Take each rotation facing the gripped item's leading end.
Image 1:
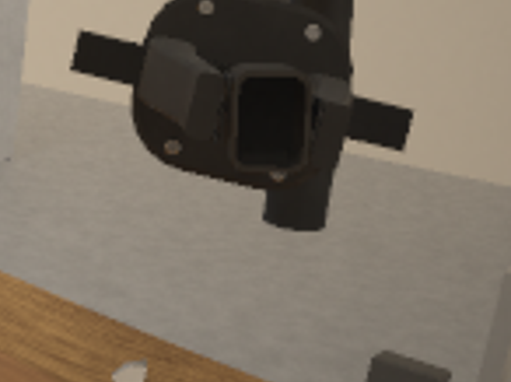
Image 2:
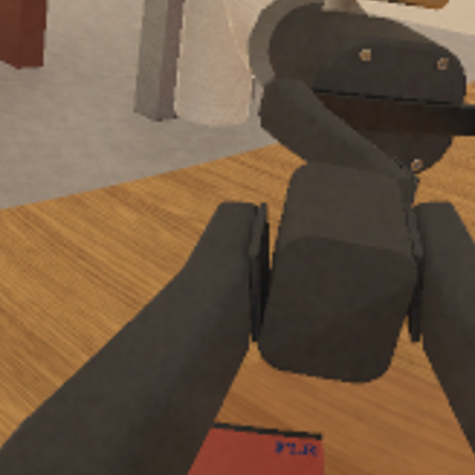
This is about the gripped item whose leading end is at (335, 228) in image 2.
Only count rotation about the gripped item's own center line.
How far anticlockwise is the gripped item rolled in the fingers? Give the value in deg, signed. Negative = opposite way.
+12
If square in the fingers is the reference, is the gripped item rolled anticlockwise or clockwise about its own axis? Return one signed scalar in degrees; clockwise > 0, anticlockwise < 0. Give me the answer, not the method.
-12
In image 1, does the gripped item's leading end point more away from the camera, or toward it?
Toward
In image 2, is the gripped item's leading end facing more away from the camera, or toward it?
Away
